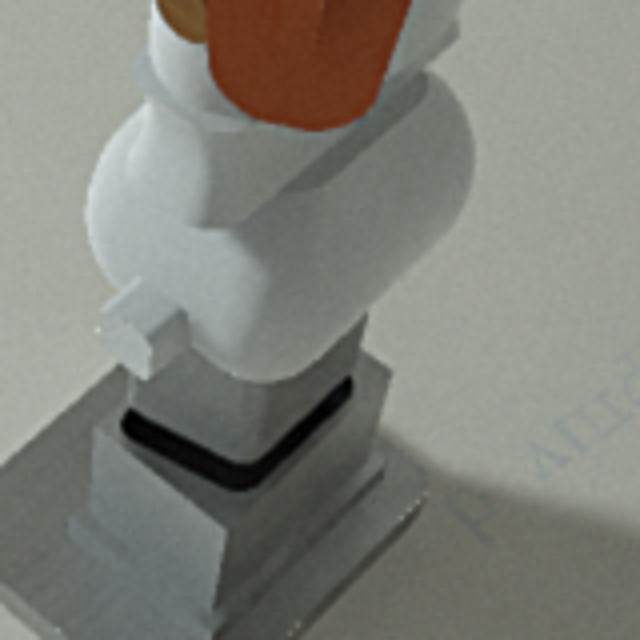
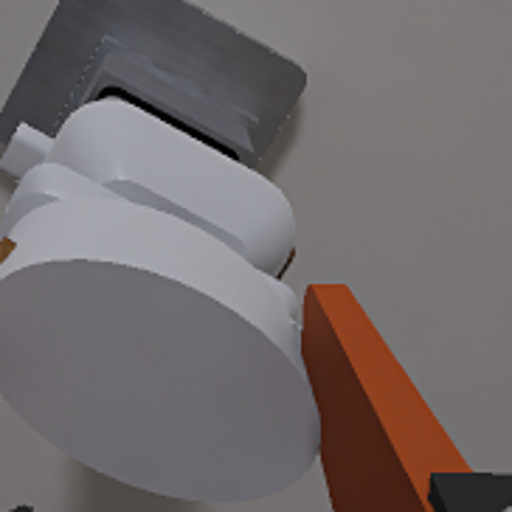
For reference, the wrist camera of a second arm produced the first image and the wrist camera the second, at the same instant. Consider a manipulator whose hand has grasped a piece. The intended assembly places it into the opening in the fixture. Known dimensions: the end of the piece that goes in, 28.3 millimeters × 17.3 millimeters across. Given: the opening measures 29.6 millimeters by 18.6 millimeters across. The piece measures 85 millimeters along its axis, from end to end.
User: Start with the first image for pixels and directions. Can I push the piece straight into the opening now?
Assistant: Yes. It's lined up and straight, so push it straight in.
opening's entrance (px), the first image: (247, 397)
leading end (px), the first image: (251, 376)
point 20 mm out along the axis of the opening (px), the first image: (264, 299)
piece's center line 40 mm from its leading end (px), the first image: (289, 158)
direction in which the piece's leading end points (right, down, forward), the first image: [-0.01, 0.49, 0.87]
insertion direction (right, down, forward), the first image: [-0.01, 0.49, 0.87]
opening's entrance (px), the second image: (151, 160)
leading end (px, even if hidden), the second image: (152, 167)
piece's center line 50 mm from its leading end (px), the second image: (151, 265)
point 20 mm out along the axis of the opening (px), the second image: (151, 191)
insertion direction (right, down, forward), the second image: [0.01, -0.28, 0.96]
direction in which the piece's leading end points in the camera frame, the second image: [0.02, -0.28, 0.96]
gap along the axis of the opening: 4.3 mm
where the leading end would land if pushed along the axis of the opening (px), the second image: (152, 160)
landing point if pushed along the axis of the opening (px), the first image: (248, 396)
